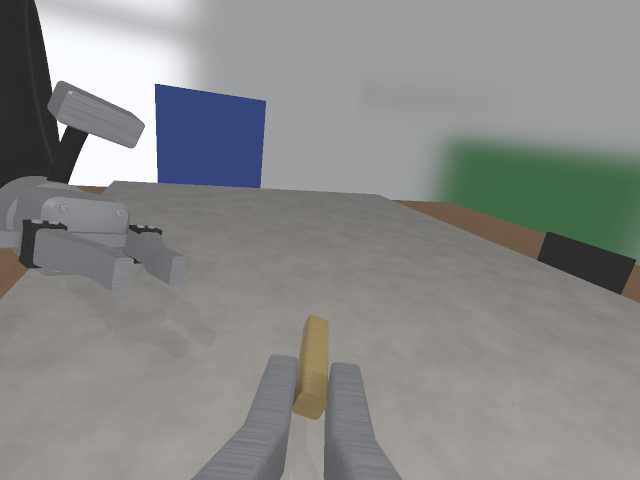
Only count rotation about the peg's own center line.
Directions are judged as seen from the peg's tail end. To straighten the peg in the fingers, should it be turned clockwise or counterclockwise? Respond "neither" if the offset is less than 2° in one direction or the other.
counterclockwise
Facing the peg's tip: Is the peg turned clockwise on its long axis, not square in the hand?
no
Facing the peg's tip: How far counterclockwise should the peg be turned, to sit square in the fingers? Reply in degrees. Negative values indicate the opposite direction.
-16
